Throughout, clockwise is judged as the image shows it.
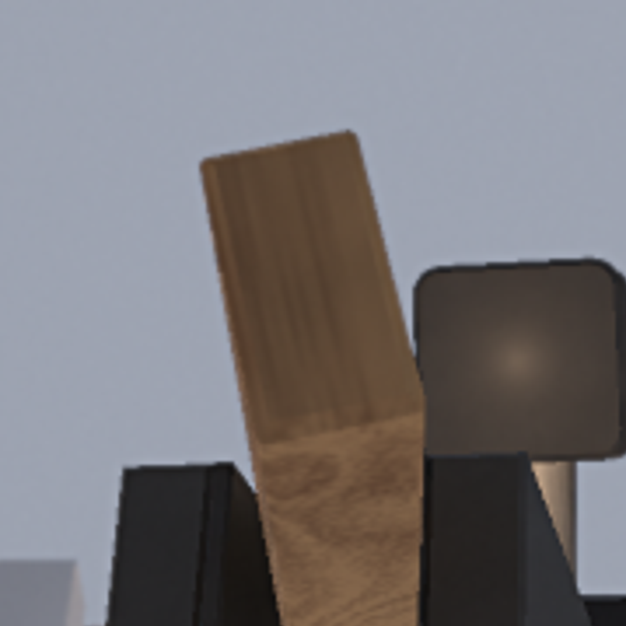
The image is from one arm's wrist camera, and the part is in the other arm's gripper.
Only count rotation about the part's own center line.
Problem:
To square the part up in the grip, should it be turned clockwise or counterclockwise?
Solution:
clockwise
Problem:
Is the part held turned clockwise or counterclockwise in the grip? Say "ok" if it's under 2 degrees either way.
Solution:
counterclockwise
